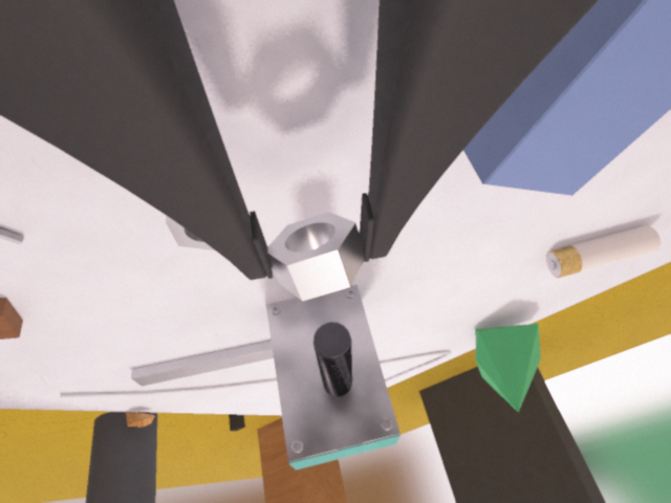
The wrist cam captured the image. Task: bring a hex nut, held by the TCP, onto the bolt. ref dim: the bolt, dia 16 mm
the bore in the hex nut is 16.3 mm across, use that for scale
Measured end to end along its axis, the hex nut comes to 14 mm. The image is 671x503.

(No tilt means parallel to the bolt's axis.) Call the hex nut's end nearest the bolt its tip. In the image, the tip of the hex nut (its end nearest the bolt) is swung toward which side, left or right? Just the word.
right
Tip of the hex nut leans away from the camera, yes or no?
No
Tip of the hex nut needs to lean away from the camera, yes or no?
Yes
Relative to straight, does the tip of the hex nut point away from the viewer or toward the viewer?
toward
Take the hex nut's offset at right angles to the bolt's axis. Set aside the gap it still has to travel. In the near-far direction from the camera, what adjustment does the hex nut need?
Move it nearer the camera.
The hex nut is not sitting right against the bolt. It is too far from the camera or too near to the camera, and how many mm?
Too far from the camera, by 6.3 mm.
